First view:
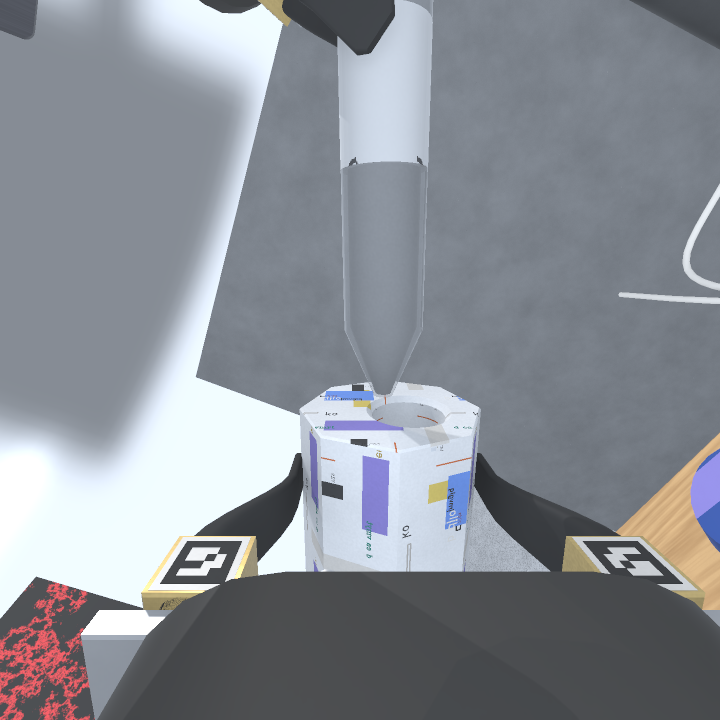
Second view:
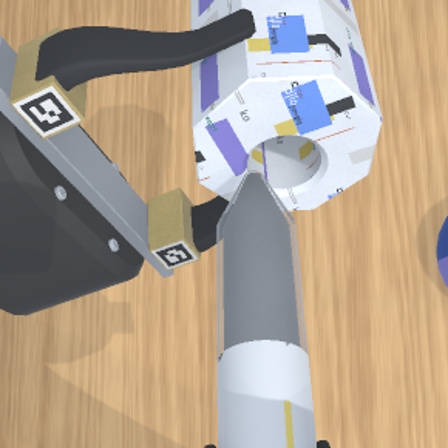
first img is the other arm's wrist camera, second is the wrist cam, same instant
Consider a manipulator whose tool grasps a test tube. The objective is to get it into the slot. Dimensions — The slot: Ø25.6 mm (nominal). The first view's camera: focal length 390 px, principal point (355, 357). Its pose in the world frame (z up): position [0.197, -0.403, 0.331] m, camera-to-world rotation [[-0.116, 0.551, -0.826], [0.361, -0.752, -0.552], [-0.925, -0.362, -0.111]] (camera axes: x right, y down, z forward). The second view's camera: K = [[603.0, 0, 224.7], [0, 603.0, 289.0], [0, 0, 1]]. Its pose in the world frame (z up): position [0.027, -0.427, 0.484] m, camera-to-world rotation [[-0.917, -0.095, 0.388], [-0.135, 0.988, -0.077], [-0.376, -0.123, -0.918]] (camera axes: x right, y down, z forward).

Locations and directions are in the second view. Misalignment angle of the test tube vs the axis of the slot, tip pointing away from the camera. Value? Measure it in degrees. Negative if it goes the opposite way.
0

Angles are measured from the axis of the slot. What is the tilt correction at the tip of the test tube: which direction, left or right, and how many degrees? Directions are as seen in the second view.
Left, 2°

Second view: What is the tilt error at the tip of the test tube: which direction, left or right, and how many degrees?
Right, 2°

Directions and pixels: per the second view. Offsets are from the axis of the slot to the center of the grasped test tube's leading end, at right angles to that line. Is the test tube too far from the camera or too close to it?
Too close to the camera, by 7.0 mm.
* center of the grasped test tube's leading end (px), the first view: (383, 394)
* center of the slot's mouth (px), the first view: (408, 410)
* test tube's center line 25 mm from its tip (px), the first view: (383, 318)
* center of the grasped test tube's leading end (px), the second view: (253, 176)
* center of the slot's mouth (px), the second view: (284, 167)
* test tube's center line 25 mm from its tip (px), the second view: (256, 237)
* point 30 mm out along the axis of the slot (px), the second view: (293, 237)
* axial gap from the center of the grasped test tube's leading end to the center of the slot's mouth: 8.8 mm
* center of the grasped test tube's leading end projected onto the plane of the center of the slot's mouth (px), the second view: (251, 157)
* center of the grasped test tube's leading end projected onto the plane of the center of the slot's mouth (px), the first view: (382, 419)

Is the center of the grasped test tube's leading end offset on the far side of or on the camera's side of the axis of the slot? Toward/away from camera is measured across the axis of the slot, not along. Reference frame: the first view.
camera's side

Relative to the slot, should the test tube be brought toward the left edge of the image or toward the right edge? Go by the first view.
It should be brought toward the right edge.

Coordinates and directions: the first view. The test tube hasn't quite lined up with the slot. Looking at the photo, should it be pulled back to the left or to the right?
It should be pulled back to the right.

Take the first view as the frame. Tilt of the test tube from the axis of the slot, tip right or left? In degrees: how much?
1 degree right
